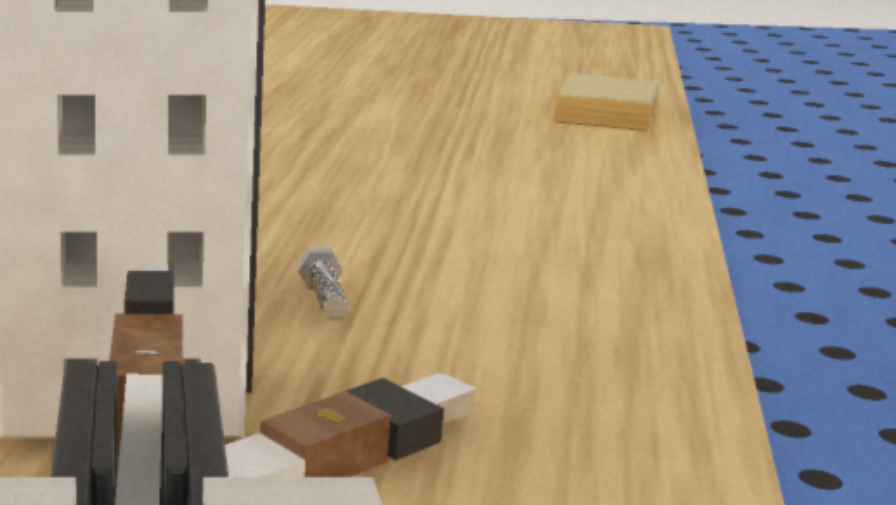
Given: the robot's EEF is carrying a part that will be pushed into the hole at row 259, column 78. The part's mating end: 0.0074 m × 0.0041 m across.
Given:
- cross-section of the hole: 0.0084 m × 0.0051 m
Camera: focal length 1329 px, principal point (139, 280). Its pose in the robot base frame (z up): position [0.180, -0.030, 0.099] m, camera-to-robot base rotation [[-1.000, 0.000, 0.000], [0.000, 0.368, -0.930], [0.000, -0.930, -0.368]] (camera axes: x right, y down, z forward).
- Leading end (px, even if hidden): (152, 286)
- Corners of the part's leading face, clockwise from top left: (140, 265), (164, 265), (164, 306), (140, 306)
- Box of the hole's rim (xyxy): [60, 231, 97, 287]
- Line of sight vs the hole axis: 20.8°
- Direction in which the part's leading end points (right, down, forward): [0.03, -0.37, 0.93]
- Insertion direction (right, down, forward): [0.00, -0.37, 0.93]
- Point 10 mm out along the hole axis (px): (75, 286)
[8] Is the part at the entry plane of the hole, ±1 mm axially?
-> No
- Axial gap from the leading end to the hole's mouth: 11.6 mm
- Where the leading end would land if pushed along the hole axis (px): (151, 255)
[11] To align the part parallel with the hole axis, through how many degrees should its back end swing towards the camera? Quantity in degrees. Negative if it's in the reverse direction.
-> 0.0
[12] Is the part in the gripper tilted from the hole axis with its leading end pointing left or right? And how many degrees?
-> 1.7° right
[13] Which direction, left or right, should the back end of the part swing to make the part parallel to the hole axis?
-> Right
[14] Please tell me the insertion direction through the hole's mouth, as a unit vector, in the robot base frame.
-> [0.00, -1.00, 0.00]
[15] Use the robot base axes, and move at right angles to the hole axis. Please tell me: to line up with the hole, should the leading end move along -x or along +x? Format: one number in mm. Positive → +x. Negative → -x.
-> 10.4
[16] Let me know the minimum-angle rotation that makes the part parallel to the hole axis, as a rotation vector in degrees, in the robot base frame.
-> [0, 0, 2]
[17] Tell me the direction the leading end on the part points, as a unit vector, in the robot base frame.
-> [-0.03, -1.00, 0.00]
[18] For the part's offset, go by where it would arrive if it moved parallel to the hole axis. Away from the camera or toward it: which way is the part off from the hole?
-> toward
